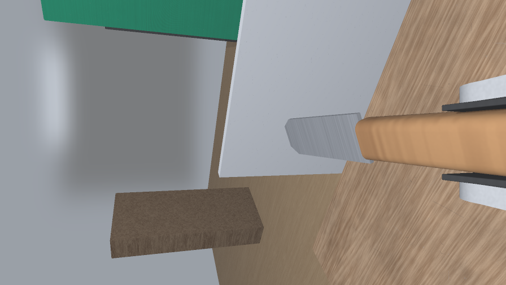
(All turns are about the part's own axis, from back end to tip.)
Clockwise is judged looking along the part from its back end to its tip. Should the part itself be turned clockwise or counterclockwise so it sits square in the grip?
clockwise
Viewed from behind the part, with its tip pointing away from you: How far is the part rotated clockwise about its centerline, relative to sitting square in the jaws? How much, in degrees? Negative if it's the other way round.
-20
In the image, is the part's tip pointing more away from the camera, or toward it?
away
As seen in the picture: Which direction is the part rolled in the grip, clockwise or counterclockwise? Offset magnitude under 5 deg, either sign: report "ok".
counterclockwise
